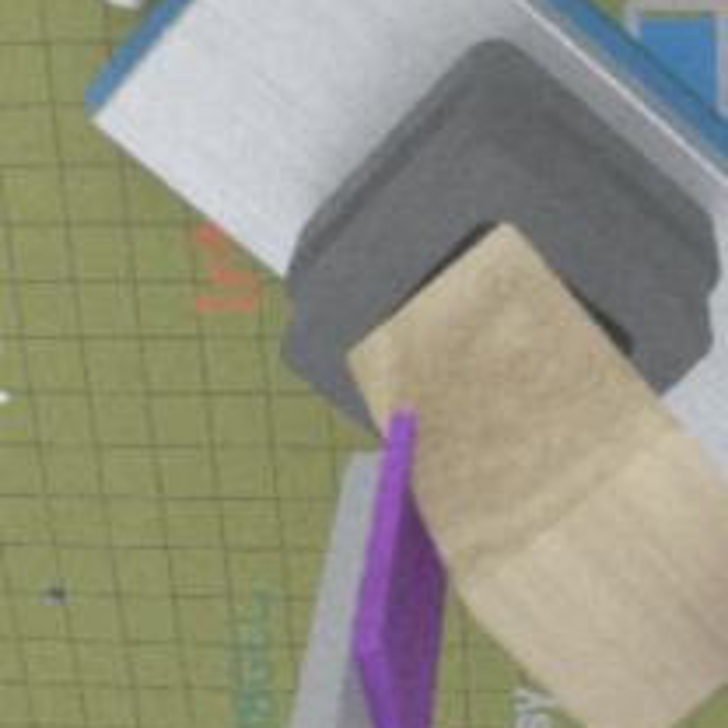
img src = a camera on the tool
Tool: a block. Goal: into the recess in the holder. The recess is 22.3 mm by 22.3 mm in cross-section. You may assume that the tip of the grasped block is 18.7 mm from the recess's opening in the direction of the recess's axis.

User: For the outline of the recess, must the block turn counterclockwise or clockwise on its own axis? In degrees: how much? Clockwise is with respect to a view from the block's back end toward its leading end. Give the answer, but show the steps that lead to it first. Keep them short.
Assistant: Across its leading end, its midline runs from (409, 428) to (570, 293)
Matched to the recess, that would run from (422, 440) to (556, 280)
So it's rolled about 11° clockwise
Final answer: counterclockwise, 11°
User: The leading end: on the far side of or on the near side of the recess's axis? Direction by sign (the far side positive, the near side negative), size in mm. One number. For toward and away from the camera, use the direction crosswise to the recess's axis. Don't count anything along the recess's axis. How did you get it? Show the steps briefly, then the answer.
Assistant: Leading end at (489, 361), recess at (495, 349)
Gap along the axis ≈ 18.7 mm
Pushed straight in, it lands at (496, 280)
Its miss has a component of 69.3 px to the near side
Scale that way ≈ 8.47 px/mm
Offset = 69.3 / 8.47 = 8.2 mm
Final answer: -8.2
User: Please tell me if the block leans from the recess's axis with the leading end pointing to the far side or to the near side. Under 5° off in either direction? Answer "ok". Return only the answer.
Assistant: far side
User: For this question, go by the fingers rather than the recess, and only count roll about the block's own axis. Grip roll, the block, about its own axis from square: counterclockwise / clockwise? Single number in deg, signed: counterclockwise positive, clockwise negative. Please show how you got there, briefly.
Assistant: Across its leading end, its midline runs from (409, 428) to (570, 293)
Square in the fingers, that would run from (386, 383) to (589, 338)
So it's rolled about 30° counterclockwise
Final answer: 30
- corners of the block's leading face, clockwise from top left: (342, 357), (507, 218), (630, 364), (472, 496)
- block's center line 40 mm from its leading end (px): (613, 546)
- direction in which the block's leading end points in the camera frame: [-0.29, -0.27, 0.92]
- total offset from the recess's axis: 8.2 mm
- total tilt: 17°
